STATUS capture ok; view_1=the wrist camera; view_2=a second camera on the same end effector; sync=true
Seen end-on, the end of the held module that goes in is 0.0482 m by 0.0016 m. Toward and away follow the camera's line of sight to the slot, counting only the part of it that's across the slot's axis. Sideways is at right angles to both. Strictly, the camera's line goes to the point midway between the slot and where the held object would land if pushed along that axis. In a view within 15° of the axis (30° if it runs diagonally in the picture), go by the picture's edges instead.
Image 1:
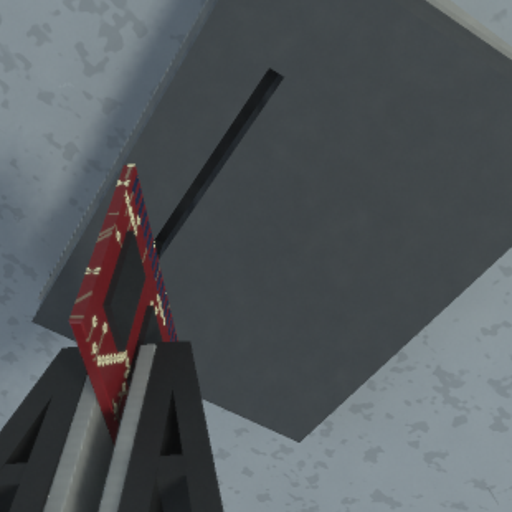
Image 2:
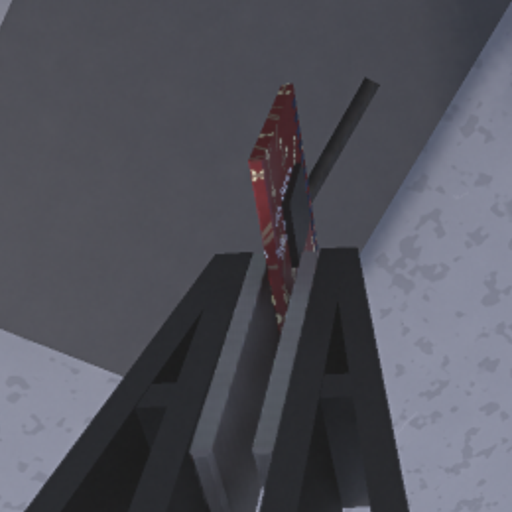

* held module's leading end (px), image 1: (161,290)
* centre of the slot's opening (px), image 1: (207,175)
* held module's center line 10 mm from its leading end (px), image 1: (149,335)
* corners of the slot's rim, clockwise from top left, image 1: (269,67), (284,77), (156,263), (143,256)
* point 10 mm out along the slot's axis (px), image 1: (195,210)
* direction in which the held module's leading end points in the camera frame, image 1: [0.03, -0.70, 0.71]
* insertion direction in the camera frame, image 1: [0.08, -0.70, 0.71]
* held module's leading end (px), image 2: (311,242)
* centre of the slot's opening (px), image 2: (303,202)
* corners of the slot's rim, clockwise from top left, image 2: (365,76), (380,85), (245,318), (231,312)
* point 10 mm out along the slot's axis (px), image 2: (300,225)
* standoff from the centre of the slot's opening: 26 mm
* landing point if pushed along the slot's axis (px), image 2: (317,180)
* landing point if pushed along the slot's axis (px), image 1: (194,192)

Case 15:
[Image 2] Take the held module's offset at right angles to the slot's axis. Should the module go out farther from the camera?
Yes

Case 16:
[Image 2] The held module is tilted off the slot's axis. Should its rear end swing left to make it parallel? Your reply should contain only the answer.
no

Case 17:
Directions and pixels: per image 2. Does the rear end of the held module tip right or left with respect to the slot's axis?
left

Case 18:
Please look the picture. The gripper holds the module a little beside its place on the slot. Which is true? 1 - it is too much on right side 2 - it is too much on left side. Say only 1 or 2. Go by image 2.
1

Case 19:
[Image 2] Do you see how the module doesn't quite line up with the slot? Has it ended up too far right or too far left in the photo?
It's ended up too far right.

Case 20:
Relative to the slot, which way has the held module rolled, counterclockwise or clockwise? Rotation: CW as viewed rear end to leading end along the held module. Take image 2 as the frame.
counterclockwise

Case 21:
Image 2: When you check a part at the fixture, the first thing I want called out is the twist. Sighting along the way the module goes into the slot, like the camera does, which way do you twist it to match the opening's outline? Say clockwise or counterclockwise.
clockwise
